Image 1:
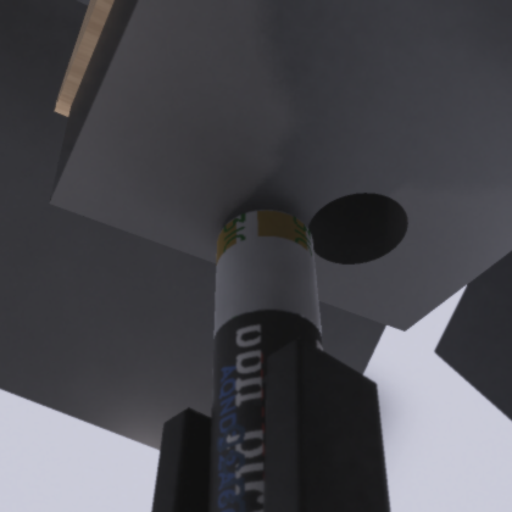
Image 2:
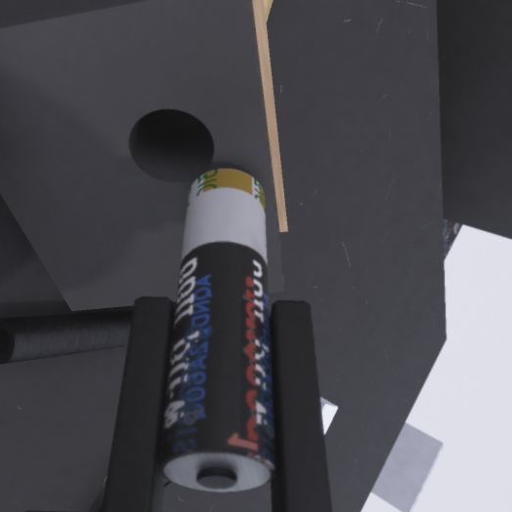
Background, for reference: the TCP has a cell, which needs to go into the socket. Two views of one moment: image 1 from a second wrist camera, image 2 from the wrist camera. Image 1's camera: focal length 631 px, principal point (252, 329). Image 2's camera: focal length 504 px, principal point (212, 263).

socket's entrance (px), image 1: (357, 231)
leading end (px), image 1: (264, 244)
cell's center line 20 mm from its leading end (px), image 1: (267, 327)
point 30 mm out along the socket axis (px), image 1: (380, 362)
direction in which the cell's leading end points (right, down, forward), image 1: [-0.01, -0.80, 0.60]
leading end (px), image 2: (226, 198)
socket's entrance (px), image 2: (171, 148)
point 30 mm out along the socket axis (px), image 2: (156, 239)
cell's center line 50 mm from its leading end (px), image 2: (219, 386)
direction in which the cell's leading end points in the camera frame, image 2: [0.04, -0.74, 0.67]
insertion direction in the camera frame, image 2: [0.04, -0.72, 0.69]
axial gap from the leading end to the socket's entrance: 1.7 mm
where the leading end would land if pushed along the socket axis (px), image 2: (226, 193)
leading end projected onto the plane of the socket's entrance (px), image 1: (264, 237)
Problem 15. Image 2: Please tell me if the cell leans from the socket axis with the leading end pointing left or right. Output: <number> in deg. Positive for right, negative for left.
0
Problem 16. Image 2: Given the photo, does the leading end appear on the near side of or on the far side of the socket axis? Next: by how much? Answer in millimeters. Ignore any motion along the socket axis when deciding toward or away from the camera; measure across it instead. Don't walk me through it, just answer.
far side, 11.5 mm
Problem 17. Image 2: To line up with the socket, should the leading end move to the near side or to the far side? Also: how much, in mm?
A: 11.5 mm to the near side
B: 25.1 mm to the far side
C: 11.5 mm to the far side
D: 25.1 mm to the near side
A
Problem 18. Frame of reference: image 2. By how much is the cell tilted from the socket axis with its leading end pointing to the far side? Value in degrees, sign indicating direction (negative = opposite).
-2
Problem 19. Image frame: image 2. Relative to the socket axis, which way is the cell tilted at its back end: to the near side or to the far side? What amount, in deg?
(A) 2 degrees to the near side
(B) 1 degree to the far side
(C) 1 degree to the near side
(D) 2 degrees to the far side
D
